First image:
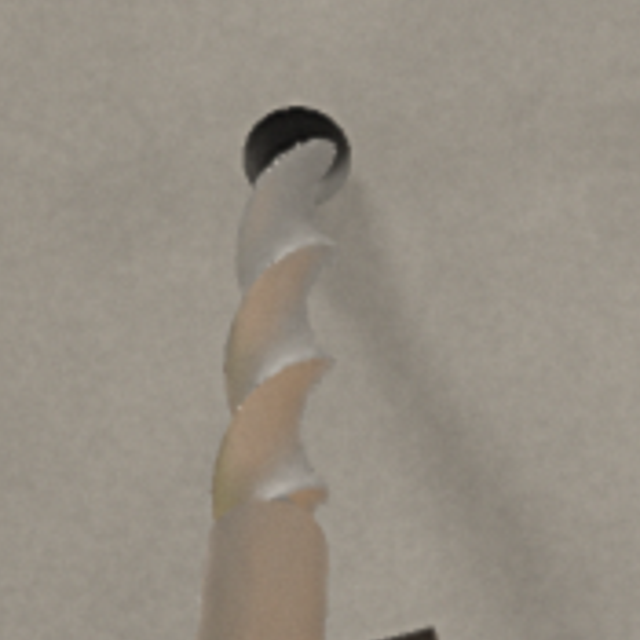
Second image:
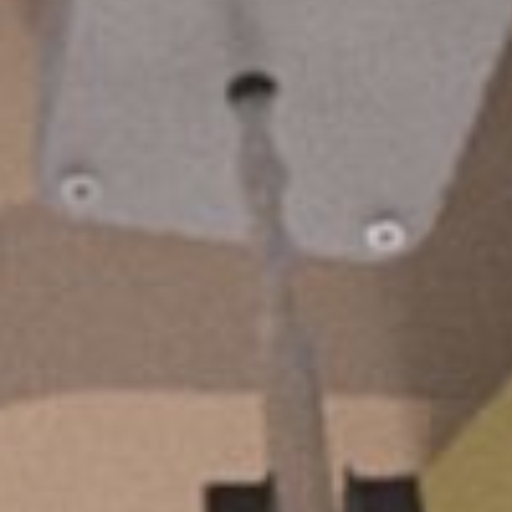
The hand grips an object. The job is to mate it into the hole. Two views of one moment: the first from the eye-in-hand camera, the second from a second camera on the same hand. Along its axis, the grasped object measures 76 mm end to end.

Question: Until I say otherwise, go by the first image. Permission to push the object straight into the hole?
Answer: Yes. It's lined up and straight, so guide it straight in.
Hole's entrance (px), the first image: (297, 158)
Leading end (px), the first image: (293, 173)
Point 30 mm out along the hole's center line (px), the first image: (279, 409)
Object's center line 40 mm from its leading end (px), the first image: (268, 531)
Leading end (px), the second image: (255, 103)
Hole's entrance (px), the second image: (252, 93)
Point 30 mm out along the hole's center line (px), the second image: (275, 282)
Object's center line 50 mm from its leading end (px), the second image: (297, 455)
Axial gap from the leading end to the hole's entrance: 1.8 mm
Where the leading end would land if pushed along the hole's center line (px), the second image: (253, 93)
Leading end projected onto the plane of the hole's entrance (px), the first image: (294, 159)
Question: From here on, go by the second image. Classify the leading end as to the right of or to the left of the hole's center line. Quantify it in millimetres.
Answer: Right, 0.1 mm
